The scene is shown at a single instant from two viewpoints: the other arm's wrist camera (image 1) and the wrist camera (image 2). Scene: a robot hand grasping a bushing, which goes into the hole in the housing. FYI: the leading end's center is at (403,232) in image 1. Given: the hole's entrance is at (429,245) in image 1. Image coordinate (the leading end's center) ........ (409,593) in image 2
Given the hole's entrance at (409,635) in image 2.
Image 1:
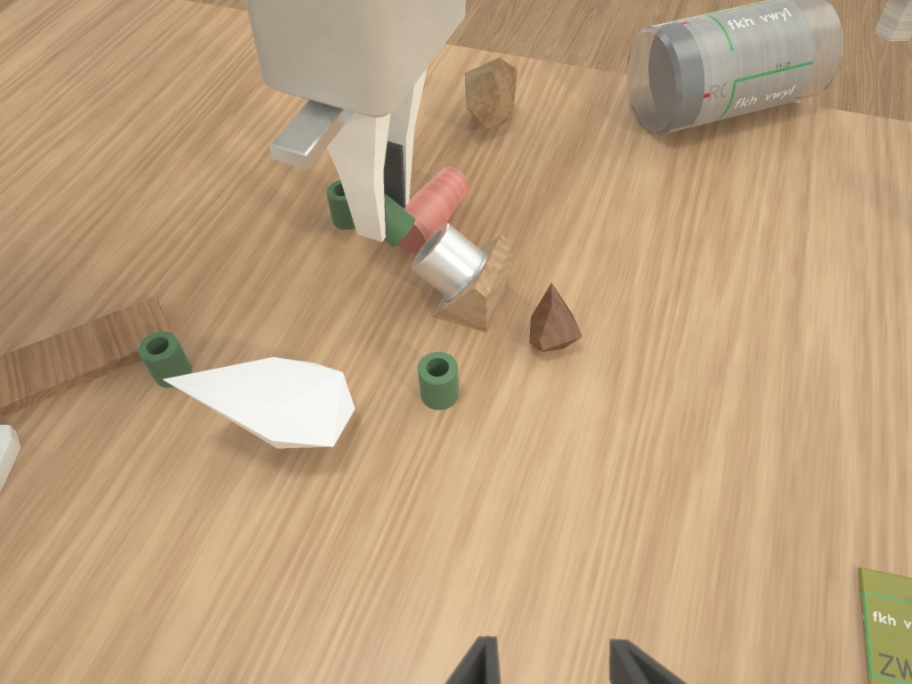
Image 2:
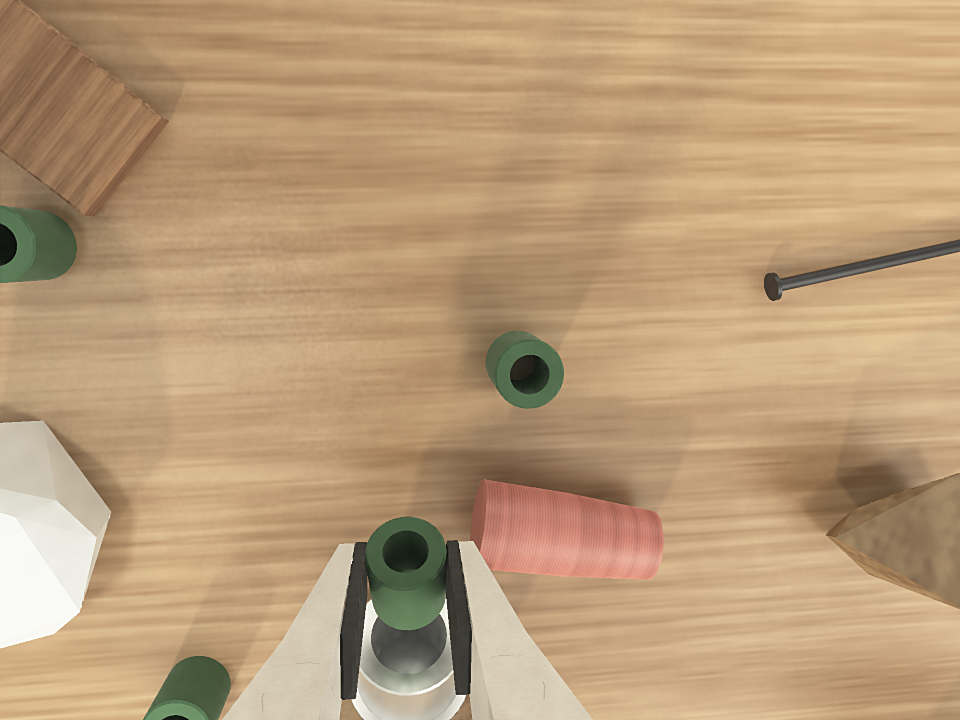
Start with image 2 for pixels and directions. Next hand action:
Shift the bushing 3.9 mm to the near side. Then guide it straight in.
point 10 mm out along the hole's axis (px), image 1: (410,230)
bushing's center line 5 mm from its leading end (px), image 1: (394,225)
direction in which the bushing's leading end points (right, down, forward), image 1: [0.75, 0.57, 0.33]
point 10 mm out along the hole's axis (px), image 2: (408,614)
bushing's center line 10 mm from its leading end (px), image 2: (407,570)
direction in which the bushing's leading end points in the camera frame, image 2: [-0.04, 0.68, 0.73]
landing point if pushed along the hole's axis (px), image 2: (409,617)
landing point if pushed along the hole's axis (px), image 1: (424,249)

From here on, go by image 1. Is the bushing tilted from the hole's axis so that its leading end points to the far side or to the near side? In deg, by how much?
2° to the far side
